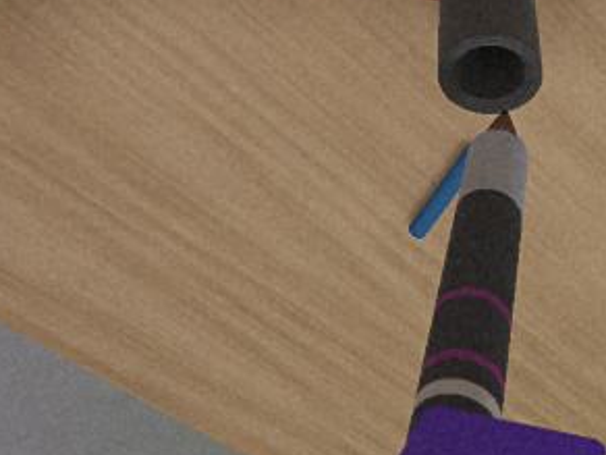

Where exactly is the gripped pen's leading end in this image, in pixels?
(505, 111)

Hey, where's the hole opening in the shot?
(490, 77)

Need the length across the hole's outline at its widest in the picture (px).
72 px

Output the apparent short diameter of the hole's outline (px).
54 px

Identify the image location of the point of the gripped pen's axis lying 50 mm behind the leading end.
(474, 308)

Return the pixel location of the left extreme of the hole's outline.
(454, 78)

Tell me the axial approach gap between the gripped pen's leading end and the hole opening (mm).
4 mm

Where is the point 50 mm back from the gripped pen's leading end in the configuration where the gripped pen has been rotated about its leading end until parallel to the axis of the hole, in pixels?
(522, 383)

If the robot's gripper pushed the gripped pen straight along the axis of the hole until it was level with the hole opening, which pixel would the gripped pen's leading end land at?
(504, 96)

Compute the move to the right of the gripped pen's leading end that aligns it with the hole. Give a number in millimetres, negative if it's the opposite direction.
-2

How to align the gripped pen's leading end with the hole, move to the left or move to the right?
left

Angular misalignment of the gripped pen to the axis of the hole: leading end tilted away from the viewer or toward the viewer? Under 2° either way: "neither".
away

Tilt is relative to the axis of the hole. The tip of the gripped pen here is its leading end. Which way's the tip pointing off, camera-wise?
Away from the camera.

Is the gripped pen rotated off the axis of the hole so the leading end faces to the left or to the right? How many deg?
right, 6°

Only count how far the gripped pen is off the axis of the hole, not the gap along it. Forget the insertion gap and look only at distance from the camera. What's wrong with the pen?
Too far from the camera.

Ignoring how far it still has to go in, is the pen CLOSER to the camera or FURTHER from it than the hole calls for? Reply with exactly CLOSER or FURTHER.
FURTHER

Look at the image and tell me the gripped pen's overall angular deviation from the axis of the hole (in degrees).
16°
